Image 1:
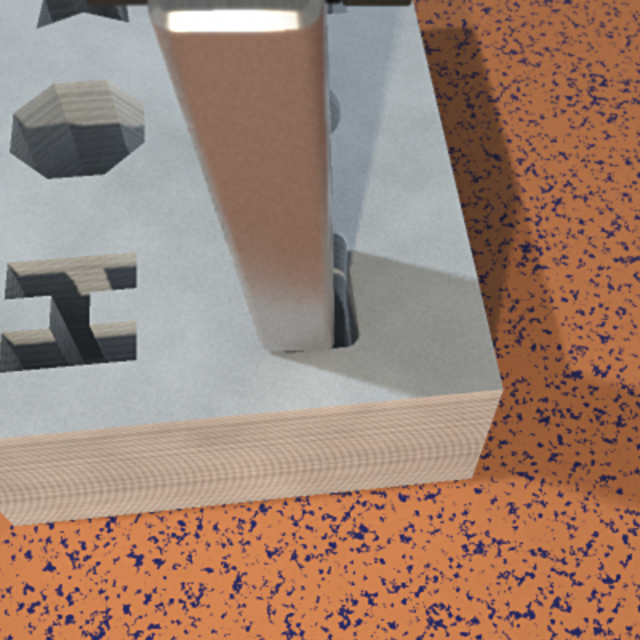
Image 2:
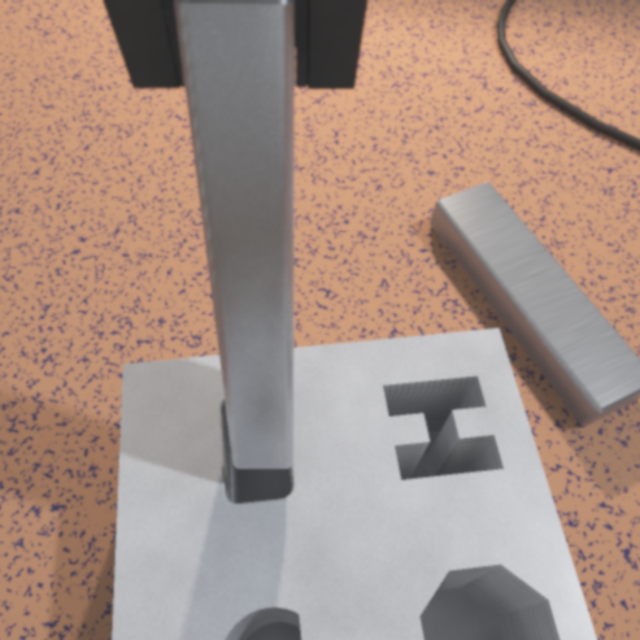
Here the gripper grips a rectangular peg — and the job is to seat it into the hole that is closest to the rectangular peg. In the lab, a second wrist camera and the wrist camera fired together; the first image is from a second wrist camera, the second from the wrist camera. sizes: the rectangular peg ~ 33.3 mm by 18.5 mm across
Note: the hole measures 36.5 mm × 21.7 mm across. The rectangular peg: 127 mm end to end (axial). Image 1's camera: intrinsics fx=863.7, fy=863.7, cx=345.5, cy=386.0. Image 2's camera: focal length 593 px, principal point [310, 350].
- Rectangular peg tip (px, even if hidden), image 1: [297, 288]
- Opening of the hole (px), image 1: [310, 288]
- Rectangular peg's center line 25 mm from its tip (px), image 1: [291, 250]
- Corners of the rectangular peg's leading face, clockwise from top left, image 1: [265, 231], [328, 231], [329, 347], [264, 348]
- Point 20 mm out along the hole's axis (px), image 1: [308, 240]
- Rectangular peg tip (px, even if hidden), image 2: [265, 426]
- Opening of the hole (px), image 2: [255, 445]
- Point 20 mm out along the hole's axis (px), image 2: [251, 422]
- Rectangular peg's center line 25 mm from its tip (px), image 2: [262, 373]
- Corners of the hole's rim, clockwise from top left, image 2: [220, 397], [283, 391], [294, 497], [225, 504]
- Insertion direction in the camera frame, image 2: [-0.01, 0.48, 0.87]
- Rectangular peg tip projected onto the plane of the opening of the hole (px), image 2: [266, 433]
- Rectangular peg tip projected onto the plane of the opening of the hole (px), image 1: [298, 302]
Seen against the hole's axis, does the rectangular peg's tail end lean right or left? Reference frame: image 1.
Left
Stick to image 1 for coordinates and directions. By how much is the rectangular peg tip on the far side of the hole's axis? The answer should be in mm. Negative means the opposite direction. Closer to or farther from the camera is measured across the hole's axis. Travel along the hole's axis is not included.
-4.0
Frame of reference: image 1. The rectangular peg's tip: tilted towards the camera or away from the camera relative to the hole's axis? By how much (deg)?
15° away
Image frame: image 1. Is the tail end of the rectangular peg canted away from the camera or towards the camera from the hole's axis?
Towards
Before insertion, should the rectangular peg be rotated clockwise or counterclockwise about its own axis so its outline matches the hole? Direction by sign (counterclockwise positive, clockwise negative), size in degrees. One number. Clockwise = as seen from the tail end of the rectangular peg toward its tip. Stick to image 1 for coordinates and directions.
6
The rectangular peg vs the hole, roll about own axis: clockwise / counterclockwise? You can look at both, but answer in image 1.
Clockwise
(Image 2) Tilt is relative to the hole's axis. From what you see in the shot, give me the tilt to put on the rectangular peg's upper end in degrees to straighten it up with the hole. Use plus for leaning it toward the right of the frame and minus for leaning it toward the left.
-4°
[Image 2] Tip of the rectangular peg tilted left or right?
Left
